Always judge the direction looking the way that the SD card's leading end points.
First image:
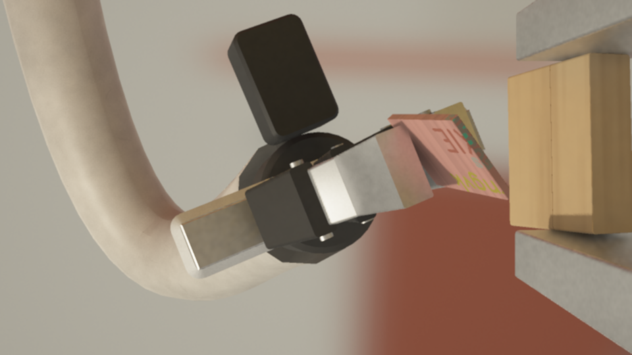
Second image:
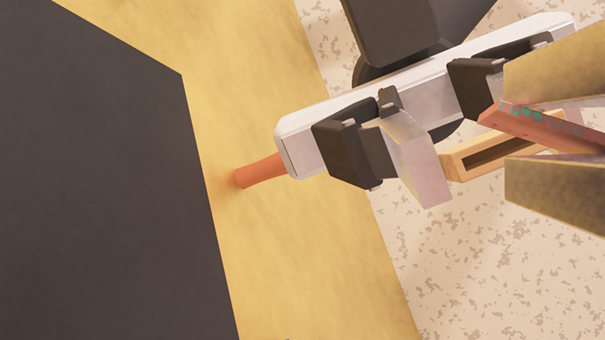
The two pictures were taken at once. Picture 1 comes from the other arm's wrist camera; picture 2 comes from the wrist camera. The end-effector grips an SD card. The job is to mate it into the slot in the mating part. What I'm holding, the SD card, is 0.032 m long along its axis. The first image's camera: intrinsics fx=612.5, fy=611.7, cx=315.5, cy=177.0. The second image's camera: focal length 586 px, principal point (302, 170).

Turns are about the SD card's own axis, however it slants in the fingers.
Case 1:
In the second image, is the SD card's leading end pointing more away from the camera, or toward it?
Away
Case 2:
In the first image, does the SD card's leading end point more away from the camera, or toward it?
Toward
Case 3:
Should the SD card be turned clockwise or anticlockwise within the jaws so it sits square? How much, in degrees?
20° anticlockwise
